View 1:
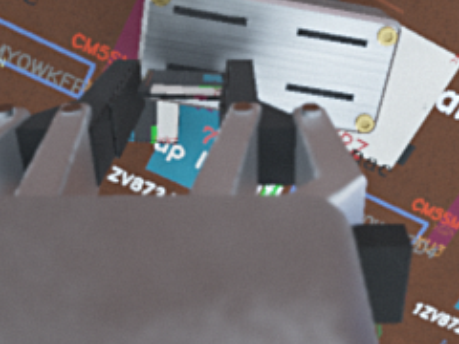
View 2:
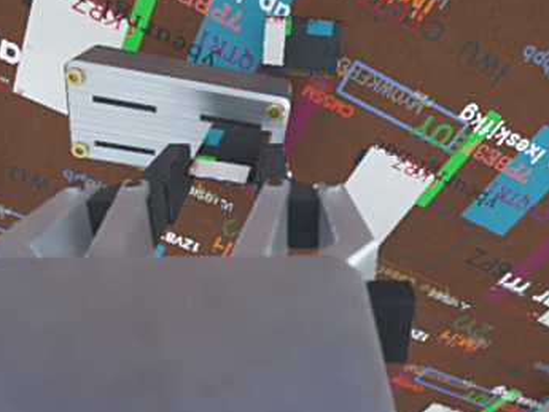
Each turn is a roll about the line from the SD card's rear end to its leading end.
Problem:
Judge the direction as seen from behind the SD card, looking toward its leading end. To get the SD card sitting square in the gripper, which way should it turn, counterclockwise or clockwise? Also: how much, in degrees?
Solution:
Counterclockwise, 5.2°

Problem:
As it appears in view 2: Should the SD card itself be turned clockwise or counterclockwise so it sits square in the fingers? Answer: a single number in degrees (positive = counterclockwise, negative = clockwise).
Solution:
5.2
